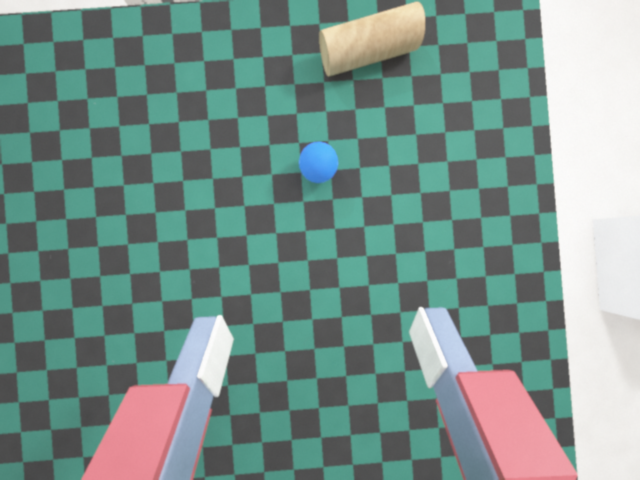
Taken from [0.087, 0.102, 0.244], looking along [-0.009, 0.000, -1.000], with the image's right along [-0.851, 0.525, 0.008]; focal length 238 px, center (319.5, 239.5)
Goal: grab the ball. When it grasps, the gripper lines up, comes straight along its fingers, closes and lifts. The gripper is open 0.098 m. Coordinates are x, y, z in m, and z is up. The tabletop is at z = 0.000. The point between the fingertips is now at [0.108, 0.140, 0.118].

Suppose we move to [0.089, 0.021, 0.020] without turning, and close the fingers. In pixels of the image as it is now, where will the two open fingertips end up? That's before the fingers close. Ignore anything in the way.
[219, 171] and [323, 167]

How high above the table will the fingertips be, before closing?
0.020 m

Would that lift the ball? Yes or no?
No

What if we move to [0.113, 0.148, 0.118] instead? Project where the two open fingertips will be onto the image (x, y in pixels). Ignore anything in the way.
[229, 346] and [414, 338]

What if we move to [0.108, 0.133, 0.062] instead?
[251, 292] and [379, 287]
